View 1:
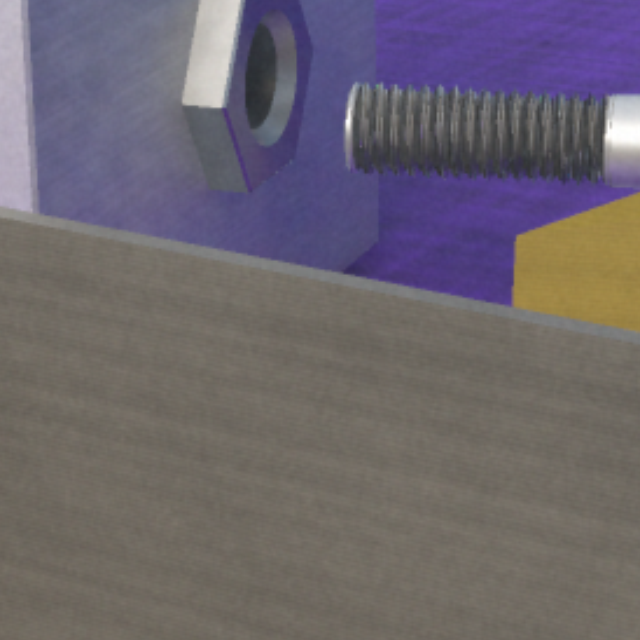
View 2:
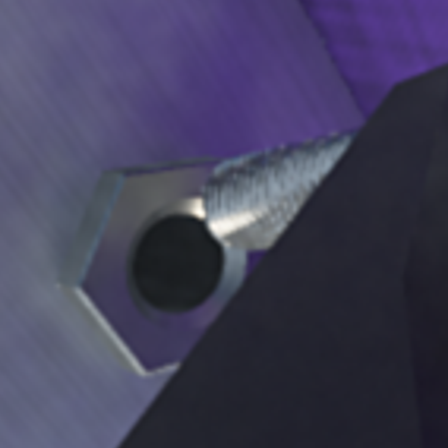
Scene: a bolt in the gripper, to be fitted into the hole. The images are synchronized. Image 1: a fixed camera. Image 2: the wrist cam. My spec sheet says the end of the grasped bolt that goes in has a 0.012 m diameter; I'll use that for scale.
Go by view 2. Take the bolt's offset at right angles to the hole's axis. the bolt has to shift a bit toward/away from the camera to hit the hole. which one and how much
toward, 0.7 mm
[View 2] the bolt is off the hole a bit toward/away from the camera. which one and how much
away, 0.7 mm
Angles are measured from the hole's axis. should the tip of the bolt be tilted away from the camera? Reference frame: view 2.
no
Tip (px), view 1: (352,127)
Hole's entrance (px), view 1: (271,77)
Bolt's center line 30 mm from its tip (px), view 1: (587,139)
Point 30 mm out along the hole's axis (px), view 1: (499,97)
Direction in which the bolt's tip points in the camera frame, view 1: [-0.99, -0.05, 0.12]
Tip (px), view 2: (243,203)
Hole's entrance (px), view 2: (188,264)
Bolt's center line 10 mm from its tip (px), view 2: (283,197)
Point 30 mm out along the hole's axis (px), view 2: (330,297)
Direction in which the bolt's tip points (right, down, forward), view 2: [-0.63, 0.09, 0.77]
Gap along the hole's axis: 0.87 cm
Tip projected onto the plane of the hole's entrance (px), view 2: (207,198)
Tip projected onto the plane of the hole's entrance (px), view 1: (288,122)
